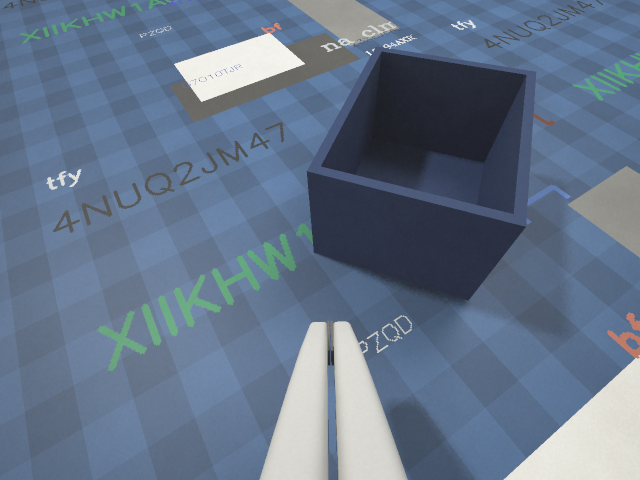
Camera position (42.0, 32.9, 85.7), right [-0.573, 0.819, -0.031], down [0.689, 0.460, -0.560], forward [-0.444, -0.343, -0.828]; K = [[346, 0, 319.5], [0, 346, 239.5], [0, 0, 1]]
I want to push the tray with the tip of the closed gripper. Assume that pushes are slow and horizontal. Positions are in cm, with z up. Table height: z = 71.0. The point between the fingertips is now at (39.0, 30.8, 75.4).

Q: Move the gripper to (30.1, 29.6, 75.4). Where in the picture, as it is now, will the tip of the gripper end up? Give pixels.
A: (422, 149)

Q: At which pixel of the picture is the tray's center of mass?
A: (417, 174)

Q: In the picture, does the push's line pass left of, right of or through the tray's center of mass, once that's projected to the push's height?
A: Through it

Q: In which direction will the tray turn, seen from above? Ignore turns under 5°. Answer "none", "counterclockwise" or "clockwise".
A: none

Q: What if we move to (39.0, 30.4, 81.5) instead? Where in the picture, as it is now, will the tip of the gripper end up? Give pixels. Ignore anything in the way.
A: (308, 185)

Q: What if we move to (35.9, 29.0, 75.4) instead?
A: (335, 233)

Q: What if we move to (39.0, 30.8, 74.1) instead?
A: (330, 341)
